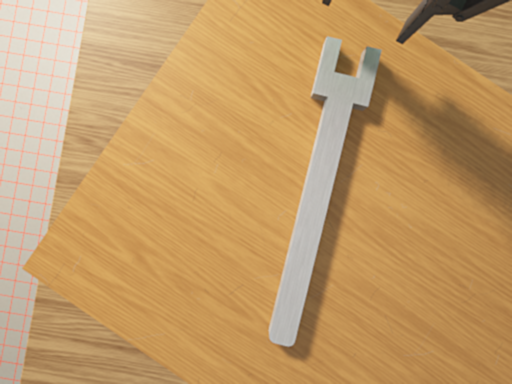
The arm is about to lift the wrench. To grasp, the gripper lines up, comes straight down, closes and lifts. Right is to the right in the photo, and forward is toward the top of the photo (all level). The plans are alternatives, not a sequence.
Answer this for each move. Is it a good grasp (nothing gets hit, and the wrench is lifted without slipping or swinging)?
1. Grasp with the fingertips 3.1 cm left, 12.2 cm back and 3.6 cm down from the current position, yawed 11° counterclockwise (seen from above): Yes
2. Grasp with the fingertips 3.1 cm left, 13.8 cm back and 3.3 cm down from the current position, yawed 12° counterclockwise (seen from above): Yes
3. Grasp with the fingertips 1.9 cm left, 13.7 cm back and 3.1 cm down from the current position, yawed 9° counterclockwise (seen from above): Yes
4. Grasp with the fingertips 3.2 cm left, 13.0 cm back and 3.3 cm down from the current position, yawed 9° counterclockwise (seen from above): Yes
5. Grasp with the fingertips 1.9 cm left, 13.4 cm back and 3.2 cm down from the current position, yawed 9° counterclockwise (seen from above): Yes
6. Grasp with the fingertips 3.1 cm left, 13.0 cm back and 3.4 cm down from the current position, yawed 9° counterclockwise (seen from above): Yes
